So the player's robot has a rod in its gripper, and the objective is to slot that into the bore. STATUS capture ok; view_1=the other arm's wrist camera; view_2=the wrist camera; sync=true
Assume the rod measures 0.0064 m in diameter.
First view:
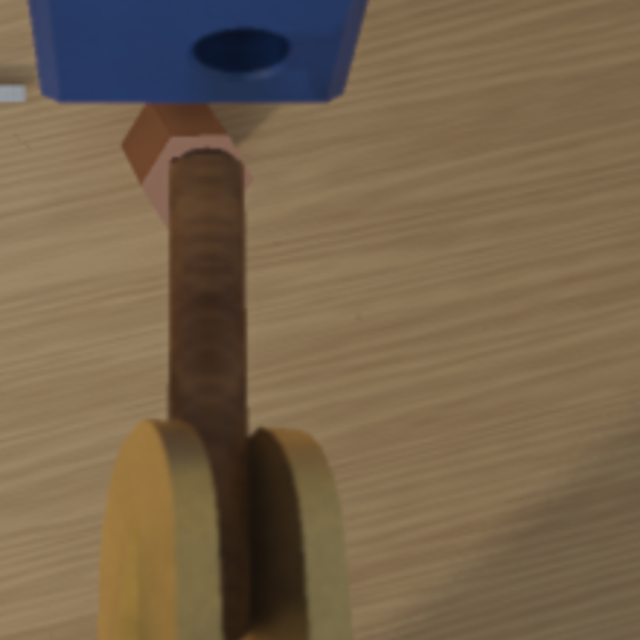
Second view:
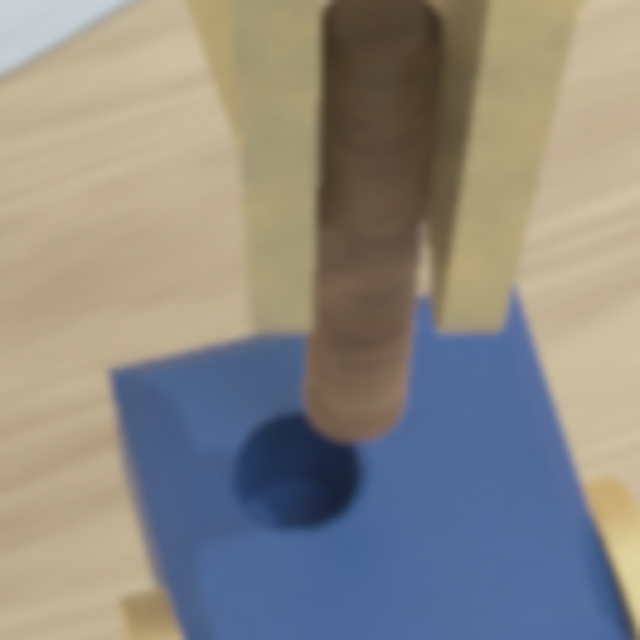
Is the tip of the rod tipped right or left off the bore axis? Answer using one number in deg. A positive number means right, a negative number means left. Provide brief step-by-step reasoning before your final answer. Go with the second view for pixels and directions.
Tip at (354, 403)
30 mm back along its center line: (372, 141)
If it were straight, that would be at (370, 154)
The difference has a component of 1.6 px right
At about 19.23 px/mm, that's 1.6 / 19.23 = 0.1 mm
Its tail end leans asin(0.1 / 30) = 0° that way
Final answer: 0
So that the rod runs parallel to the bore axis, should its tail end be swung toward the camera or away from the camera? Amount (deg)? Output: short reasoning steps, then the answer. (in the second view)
Tip at (354, 403)
30 mm back along its center line: (372, 141)
If it were straight, that would be at (370, 154)
The difference has a component of 12.6 px away from the camera
At about 16.92 px/mm, that's 12.6 / 16.92 = 0.7 mm
Its tail end leans asin(0.7 / 30) = 1° that way, so its tip points toward the camera
Final answer: toward, 1°
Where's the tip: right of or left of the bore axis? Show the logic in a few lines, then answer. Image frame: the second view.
Tip at (354, 403), bore at (297, 467)
Gap along the axis ≈ 10.6 mm
Pushed straight in, it lands at (350, 471)
Its miss has a component of 52.4 px right
Scale that way ≈ 14.79 px/mm
Offset = 52.4 / 14.79 = 3.5 mm
Final answer: right
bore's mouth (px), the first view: (241, 55)
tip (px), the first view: (206, 158)
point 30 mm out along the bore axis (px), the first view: (250, 380)
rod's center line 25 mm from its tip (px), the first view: (208, 445)
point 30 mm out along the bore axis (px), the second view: (300, 249)
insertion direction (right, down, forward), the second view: [0.00, 0.30, 0.95]
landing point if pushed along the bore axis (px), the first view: (204, 48)
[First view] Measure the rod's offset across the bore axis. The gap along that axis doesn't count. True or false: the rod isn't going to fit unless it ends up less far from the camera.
False
